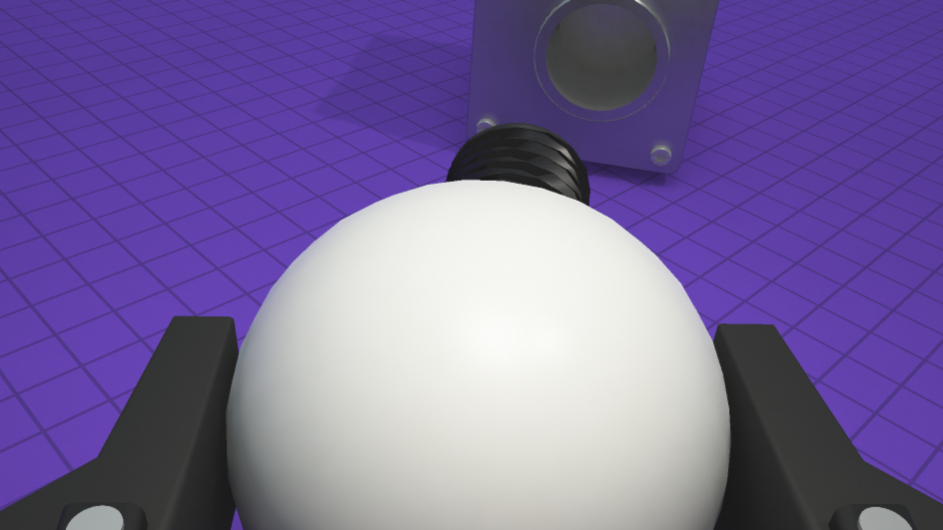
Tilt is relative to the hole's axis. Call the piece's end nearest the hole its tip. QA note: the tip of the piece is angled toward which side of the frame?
Left

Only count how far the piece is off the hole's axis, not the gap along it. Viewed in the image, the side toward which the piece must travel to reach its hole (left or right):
Right
